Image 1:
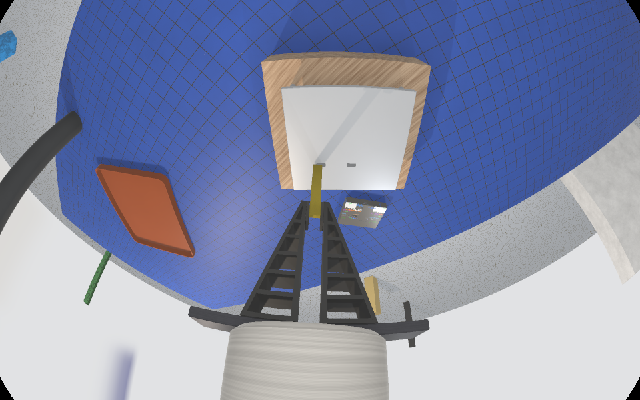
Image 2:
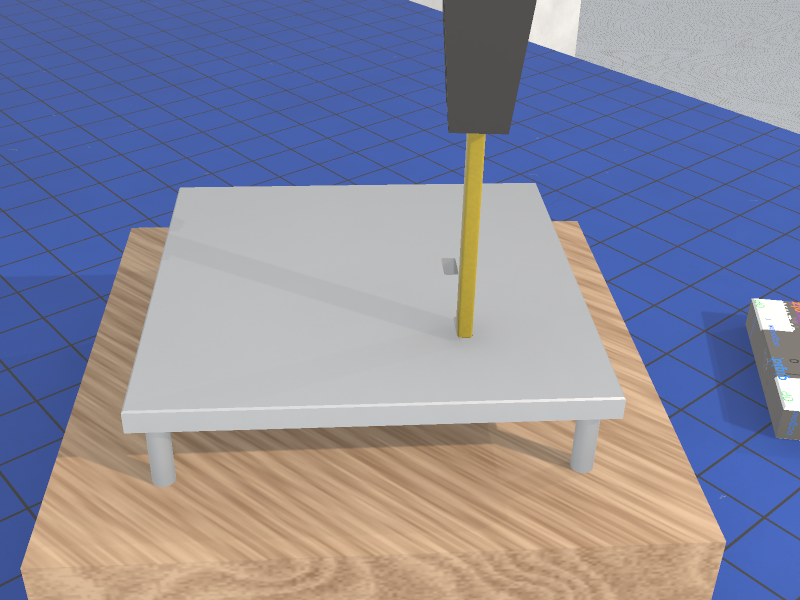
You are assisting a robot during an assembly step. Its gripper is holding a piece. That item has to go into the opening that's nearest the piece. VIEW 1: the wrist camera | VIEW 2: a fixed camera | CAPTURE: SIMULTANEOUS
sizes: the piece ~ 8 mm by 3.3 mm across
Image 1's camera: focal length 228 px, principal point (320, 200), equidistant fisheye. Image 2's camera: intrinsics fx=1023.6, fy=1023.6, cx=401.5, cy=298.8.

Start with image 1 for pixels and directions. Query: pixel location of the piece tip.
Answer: (317, 165)
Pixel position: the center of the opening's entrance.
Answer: (320, 165)
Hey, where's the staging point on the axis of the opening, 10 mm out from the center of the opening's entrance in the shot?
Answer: (320, 171)
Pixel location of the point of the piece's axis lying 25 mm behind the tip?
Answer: (316, 184)
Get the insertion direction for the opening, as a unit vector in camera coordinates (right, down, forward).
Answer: [0.03, -0.70, 0.71]
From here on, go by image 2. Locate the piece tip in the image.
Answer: (464, 328)
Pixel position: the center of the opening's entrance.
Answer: (463, 326)
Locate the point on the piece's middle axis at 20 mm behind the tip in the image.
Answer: (468, 249)
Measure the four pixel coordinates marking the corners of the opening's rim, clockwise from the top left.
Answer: (452, 316), (468, 316), (473, 336), (457, 337)
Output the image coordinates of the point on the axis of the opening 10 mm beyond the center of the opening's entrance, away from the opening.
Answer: (465, 288)
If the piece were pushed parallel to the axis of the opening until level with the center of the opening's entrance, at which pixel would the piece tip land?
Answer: (463, 333)
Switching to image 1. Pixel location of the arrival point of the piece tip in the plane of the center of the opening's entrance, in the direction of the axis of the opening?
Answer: (317, 164)
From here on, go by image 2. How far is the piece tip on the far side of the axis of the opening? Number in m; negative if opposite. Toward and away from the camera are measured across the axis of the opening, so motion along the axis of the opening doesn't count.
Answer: -0.0028
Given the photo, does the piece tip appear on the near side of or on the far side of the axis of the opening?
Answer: Near side
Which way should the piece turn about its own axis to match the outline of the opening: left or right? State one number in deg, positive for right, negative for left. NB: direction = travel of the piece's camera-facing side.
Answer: 5
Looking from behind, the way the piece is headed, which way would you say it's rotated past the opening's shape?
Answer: Clockwise.
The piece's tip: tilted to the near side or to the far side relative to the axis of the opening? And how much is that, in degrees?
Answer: 0°
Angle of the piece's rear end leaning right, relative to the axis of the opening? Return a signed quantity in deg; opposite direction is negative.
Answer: 0
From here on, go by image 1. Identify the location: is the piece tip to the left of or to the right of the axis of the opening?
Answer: Left
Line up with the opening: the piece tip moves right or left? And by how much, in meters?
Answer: 0.0028 m right
